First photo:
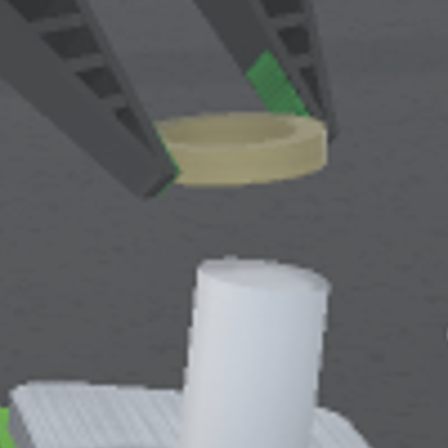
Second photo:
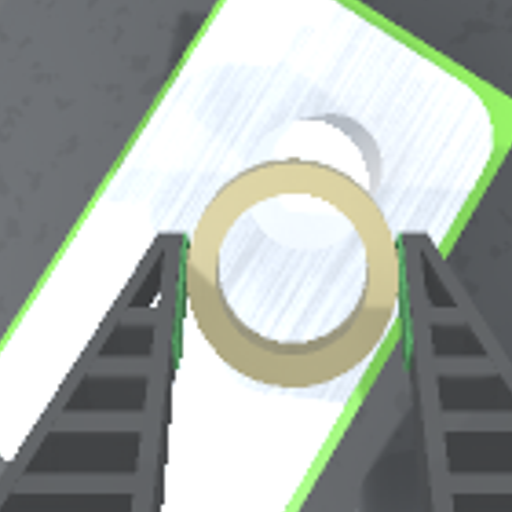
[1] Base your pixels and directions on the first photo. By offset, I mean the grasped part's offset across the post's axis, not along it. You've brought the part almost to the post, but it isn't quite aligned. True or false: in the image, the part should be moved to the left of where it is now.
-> False
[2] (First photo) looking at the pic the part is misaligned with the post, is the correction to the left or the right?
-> to the right
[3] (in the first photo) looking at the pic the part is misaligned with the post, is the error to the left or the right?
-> to the left
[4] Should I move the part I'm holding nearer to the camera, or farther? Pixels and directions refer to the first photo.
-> I should move it nearer.
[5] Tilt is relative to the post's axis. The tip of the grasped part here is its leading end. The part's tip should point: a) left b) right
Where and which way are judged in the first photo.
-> a
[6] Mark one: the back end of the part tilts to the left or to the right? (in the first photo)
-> left
